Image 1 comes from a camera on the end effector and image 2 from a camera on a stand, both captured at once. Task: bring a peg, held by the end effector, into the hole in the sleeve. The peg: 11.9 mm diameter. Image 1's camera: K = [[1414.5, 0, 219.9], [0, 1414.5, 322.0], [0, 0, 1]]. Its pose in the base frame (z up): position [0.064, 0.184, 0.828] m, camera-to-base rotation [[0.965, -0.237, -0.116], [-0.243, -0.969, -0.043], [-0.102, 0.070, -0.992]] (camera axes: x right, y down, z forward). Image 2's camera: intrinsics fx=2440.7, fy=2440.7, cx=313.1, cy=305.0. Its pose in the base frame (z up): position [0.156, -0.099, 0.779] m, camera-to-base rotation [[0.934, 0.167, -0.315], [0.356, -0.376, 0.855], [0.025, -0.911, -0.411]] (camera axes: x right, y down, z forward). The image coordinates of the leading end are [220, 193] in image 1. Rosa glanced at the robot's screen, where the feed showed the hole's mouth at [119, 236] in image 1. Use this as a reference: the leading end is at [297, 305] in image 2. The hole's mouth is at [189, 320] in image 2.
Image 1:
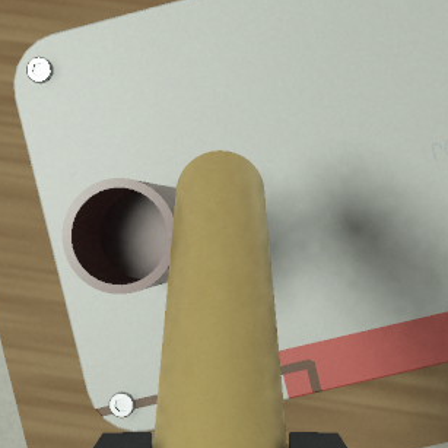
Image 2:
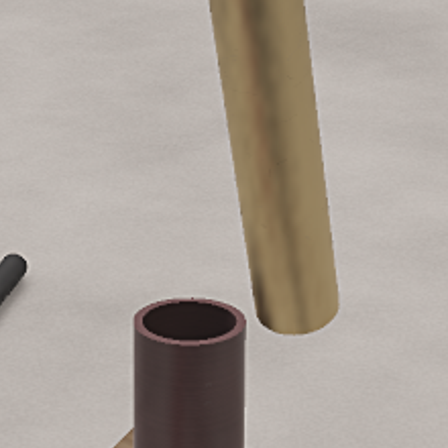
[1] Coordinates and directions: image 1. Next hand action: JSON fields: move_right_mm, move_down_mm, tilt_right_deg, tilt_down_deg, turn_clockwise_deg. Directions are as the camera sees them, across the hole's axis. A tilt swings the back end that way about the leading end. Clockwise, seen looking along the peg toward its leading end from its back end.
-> {"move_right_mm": -14.5, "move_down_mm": 5.8, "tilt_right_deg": -6, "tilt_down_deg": -20, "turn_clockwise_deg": 0}
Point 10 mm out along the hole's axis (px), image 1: [105, 237]
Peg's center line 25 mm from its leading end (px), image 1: [220, 260]
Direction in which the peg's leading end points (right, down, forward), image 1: [0.00, -0.40, 0.92]
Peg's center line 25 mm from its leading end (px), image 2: [279, 170]
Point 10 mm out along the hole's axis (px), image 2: [189, 256]
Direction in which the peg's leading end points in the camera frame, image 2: [0.09, 0.72, 0.69]
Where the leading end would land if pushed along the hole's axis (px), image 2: [296, 333]
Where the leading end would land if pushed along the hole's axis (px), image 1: [223, 193]
